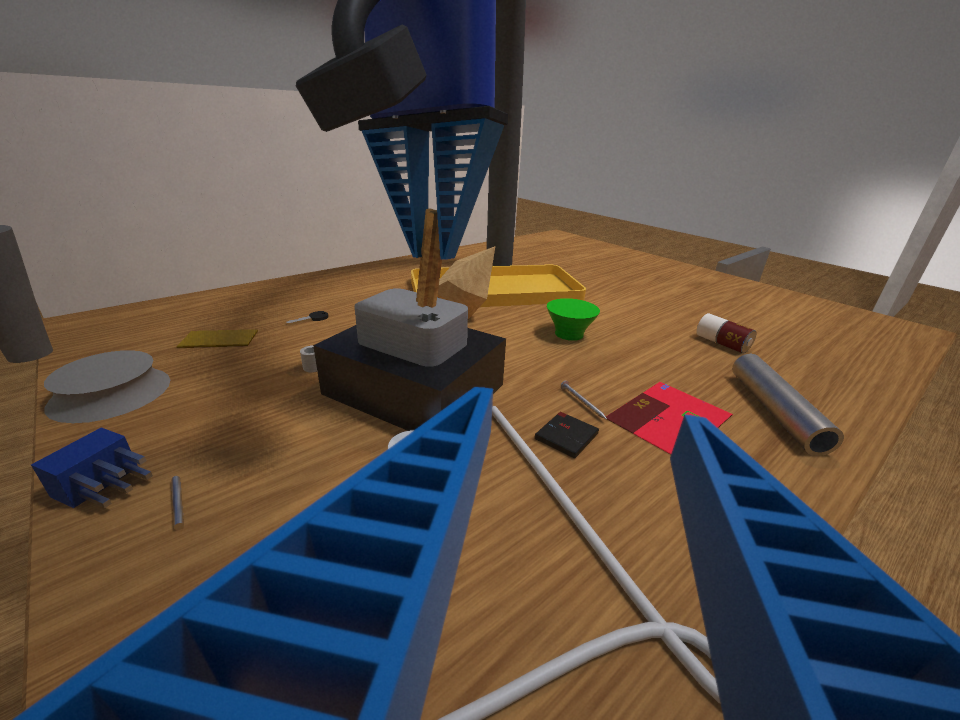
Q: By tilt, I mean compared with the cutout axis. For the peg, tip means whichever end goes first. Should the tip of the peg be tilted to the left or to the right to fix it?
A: The tip should be tilted to the right.

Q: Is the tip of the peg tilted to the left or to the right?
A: The tip is tilted to the left.

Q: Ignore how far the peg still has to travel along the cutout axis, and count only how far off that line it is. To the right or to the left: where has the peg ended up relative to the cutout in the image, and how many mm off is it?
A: To the left, 1.9 mm

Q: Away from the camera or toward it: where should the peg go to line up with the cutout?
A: Away from it

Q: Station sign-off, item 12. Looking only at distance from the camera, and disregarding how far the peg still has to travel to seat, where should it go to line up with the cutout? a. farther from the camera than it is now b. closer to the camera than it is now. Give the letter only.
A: a
